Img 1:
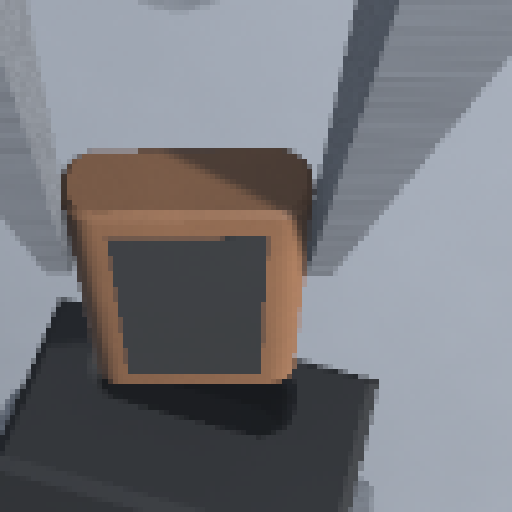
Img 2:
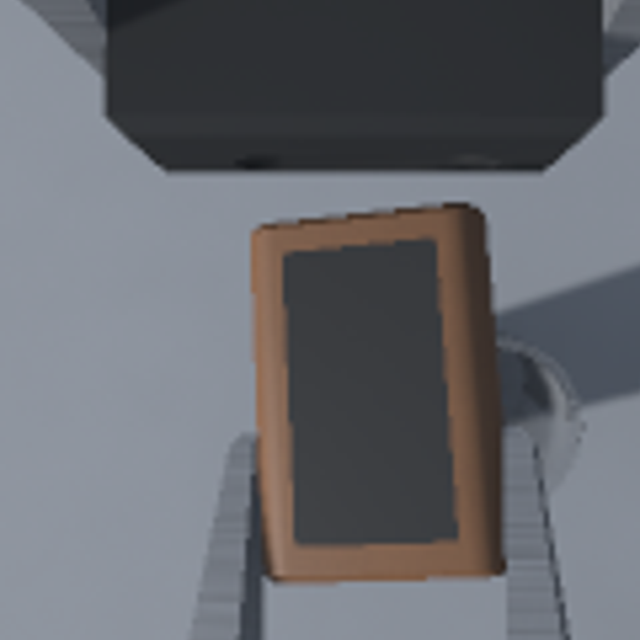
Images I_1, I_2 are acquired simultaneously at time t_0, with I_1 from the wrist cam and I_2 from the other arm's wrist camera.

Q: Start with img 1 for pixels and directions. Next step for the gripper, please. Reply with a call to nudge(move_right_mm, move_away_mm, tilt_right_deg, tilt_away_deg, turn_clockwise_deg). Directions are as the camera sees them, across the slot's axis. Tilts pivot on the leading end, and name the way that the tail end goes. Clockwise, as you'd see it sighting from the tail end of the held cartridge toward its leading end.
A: nudge(0.0, -0.1, 4, 4, 15)

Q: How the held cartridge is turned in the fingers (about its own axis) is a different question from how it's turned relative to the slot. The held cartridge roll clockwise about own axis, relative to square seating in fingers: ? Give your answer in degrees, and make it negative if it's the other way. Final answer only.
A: 0.0
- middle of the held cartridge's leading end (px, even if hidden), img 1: (195, 355)
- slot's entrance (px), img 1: (192, 380)
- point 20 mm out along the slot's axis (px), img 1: (198, 321)
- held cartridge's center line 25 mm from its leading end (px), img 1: (191, 283)
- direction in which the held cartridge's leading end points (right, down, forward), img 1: [0.03, 0.48, 0.88]
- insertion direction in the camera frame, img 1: [-0.05, 0.53, 0.84]
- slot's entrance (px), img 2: (366, 164)
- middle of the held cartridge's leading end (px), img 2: (366, 219)
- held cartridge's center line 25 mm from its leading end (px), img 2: (376, 382)
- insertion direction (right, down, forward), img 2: [0.00, -0.99, 0.15]
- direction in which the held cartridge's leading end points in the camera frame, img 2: [-0.06, -0.97, 0.23]
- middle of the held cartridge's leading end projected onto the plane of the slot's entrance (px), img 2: (366, 165)
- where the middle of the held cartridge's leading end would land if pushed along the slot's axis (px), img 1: (193, 379)
